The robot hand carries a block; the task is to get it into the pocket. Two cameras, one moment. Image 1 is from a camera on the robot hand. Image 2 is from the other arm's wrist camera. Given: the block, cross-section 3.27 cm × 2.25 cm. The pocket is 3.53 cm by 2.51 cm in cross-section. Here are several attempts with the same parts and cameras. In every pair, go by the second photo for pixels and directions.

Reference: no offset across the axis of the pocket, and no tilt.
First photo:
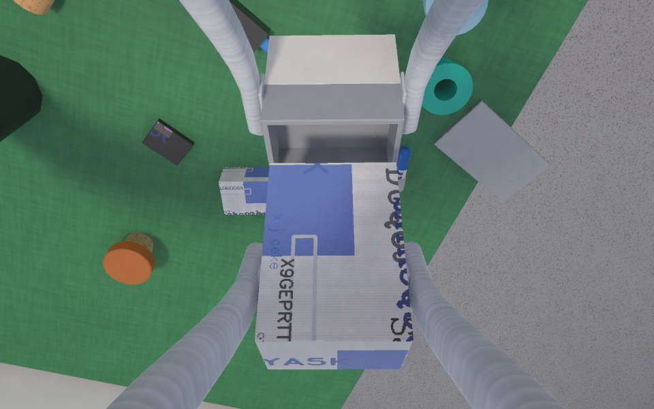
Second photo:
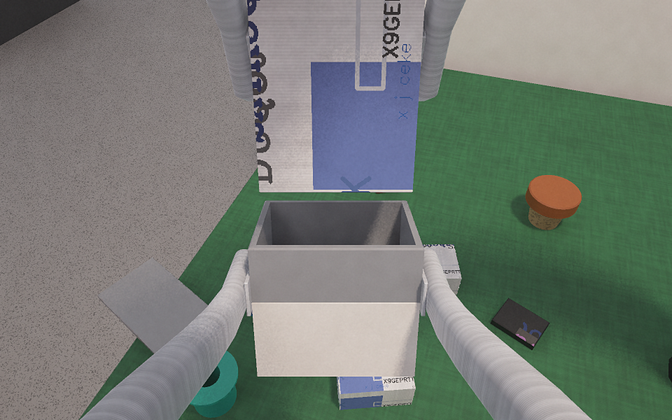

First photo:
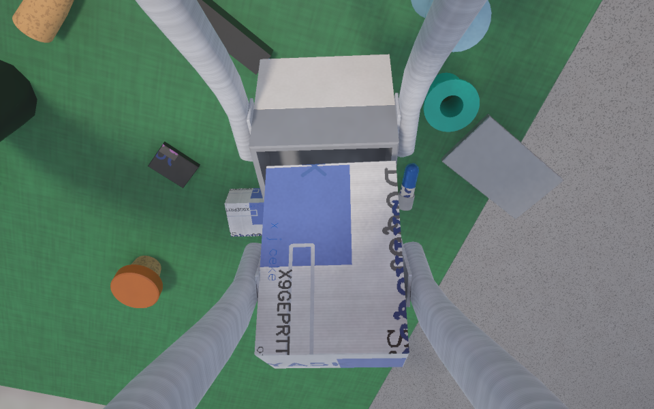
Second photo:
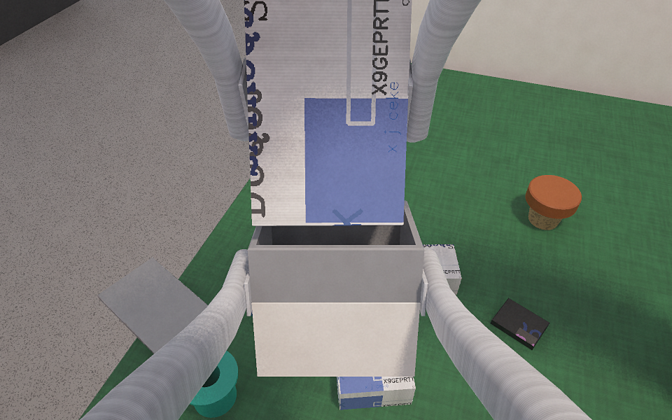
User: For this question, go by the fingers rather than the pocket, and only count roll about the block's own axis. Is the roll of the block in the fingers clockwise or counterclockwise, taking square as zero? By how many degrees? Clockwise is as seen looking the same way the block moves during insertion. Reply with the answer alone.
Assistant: counterclockwise, 4°

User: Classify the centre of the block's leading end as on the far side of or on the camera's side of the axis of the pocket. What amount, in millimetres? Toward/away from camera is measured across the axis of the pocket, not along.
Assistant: camera's side, 1.7 mm

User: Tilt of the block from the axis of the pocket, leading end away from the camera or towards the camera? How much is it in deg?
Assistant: towards, 9°
